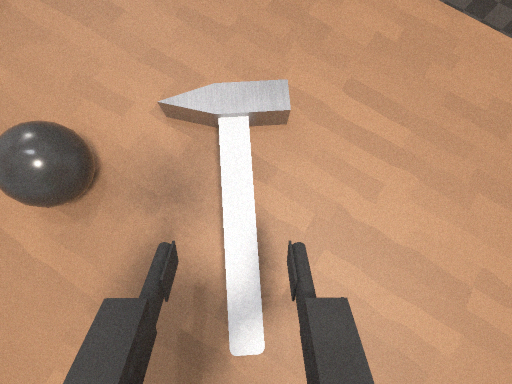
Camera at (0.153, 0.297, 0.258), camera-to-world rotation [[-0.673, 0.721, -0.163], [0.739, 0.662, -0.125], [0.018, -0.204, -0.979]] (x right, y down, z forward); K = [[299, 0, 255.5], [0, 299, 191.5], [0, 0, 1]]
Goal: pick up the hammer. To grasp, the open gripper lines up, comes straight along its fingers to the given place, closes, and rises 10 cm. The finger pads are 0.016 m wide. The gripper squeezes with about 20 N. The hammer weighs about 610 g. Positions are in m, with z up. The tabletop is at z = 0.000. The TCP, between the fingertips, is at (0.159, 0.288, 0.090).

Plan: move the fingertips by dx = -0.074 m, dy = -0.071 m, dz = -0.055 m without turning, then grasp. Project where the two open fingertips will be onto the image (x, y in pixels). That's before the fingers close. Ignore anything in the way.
(197, 120) and (273, 121)

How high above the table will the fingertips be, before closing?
0.035 m

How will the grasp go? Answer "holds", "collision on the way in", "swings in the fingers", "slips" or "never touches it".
never touches it
